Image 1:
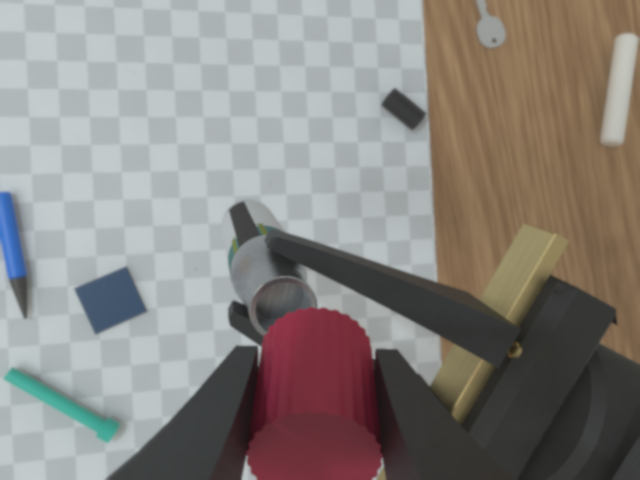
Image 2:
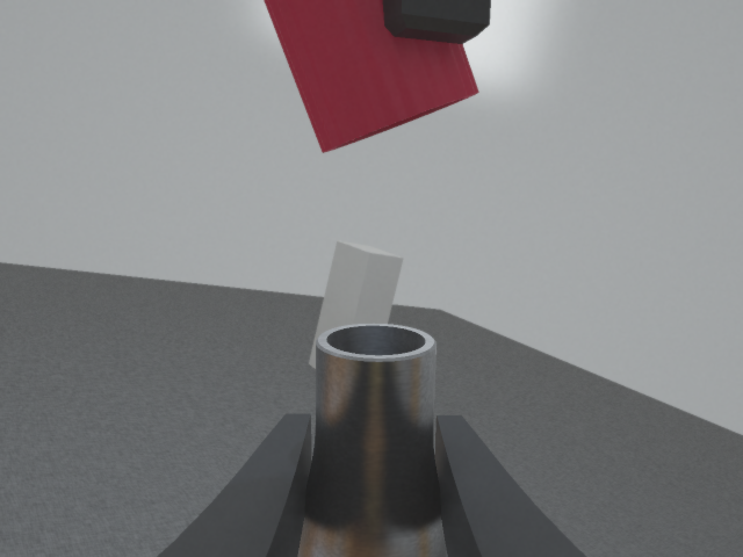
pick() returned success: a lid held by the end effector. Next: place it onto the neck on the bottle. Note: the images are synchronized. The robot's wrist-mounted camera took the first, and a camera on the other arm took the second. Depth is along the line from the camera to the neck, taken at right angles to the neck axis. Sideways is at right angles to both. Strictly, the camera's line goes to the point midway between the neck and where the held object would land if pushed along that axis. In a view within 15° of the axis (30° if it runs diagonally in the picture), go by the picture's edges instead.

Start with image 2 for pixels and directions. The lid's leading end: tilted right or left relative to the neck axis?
Right
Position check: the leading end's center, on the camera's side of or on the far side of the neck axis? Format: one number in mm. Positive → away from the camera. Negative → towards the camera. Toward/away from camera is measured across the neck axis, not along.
-1.3
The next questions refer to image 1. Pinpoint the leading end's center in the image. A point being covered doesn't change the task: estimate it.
(316, 350)
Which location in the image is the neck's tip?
(283, 309)
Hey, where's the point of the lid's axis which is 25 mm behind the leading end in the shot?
(314, 447)
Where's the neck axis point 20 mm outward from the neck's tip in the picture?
(295, 337)
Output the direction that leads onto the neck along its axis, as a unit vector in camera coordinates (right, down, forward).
[-0.20, -0.21, 0.96]
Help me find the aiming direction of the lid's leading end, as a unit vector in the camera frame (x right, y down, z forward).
[0.01, -0.51, 0.86]
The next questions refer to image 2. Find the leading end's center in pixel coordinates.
(399, 123)
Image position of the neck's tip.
(376, 339)
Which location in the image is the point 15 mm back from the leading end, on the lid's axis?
(361, 18)
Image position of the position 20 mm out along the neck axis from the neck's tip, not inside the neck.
(378, 208)
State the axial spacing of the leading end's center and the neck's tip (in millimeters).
32.2 mm
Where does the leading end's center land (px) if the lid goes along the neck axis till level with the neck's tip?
(394, 342)
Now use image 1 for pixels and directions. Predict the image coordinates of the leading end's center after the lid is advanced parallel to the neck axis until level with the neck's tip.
(293, 302)
